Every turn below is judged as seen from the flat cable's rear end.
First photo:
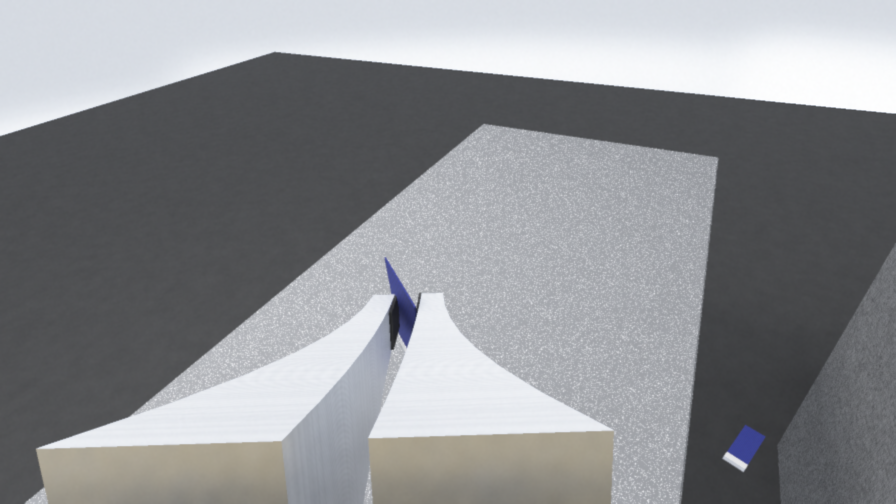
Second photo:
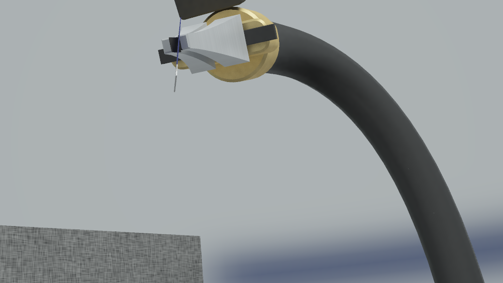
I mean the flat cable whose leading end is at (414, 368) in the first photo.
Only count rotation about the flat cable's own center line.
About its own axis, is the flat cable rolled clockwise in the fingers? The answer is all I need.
no
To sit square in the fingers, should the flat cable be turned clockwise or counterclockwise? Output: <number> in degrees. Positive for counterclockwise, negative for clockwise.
-28
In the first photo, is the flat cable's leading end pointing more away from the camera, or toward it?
away
